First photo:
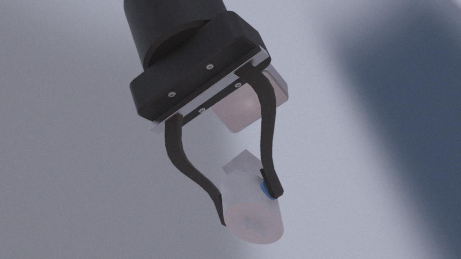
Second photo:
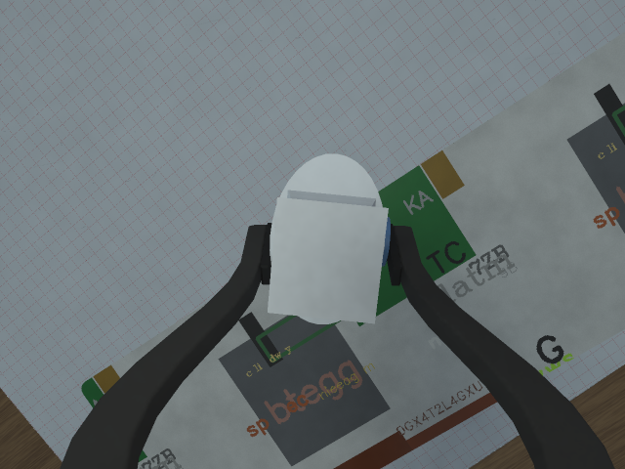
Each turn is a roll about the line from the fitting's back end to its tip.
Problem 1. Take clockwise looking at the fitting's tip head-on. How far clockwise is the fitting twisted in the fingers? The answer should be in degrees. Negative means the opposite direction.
-5.2
